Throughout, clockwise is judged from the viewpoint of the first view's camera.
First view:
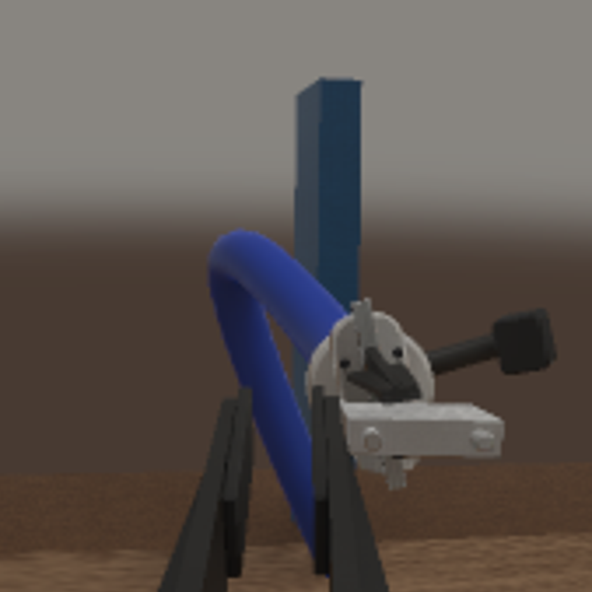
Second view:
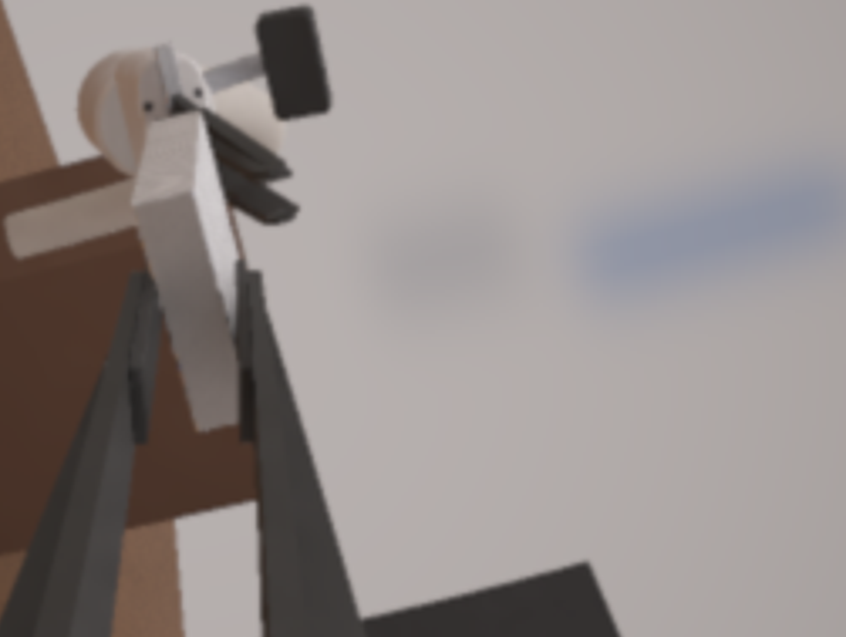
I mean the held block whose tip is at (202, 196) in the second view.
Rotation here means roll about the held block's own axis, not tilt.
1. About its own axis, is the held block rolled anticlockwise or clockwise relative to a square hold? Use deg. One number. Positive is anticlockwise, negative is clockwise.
-12
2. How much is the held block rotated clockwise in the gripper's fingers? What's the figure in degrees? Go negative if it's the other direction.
+12
